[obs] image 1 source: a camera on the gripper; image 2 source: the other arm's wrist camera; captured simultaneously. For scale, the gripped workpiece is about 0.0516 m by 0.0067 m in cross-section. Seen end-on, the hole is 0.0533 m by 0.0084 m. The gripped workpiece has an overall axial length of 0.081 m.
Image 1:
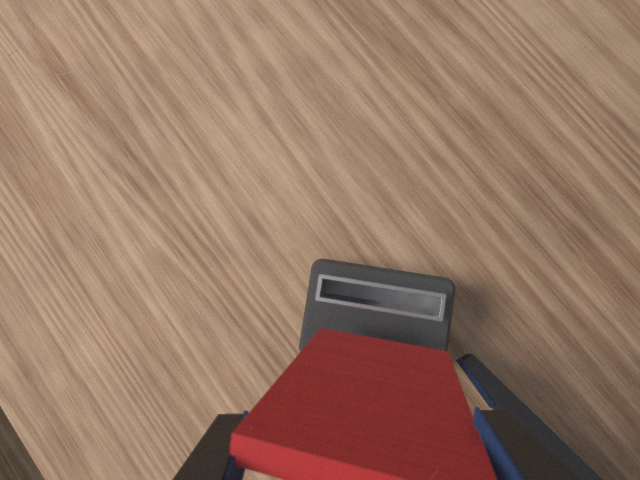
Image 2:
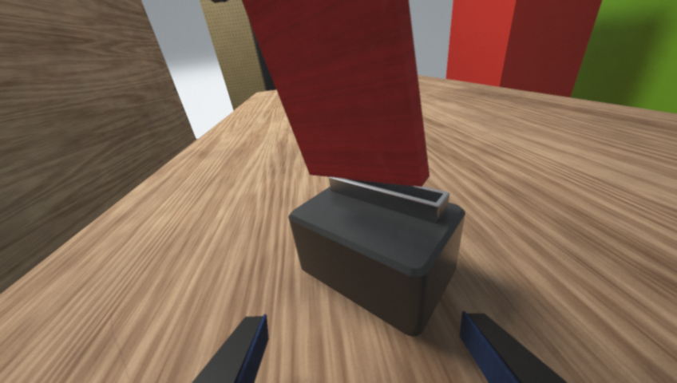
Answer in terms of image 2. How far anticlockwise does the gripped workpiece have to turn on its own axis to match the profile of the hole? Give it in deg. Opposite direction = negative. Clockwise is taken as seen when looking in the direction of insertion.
-1
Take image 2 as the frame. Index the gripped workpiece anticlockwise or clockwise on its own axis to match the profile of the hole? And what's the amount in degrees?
Clockwise, 1°
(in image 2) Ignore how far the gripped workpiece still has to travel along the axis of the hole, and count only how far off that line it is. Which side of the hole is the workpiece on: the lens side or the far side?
the lens side
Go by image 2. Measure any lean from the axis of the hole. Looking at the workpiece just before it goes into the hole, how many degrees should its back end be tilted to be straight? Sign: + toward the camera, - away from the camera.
-2°
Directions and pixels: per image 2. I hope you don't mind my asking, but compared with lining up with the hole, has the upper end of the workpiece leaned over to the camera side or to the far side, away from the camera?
Camera side
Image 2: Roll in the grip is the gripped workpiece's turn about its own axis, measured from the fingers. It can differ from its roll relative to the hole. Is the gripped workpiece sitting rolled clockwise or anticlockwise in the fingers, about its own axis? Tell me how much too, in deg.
Clockwise, 8°
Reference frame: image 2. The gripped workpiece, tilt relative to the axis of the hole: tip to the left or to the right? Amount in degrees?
Right, 10°
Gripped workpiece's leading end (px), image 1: (380, 347)
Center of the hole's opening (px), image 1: (379, 297)
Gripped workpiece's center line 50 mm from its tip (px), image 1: (369, 405)
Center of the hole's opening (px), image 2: (381, 183)
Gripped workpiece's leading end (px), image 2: (360, 175)
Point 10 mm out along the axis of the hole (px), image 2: (381, 163)
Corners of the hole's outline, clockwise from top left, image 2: (333, 175), (343, 169), (443, 193), (435, 202)
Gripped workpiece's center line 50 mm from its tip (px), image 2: (319, 28)
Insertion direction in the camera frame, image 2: [0.11, 0.86, 0.49]
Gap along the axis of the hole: 12.7 mm
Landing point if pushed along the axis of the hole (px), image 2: (362, 203)
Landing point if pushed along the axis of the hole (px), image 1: (378, 340)
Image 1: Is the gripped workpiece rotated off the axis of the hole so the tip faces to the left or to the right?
Right
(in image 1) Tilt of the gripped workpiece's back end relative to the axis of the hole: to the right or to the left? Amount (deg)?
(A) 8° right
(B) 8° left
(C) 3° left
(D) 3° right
B
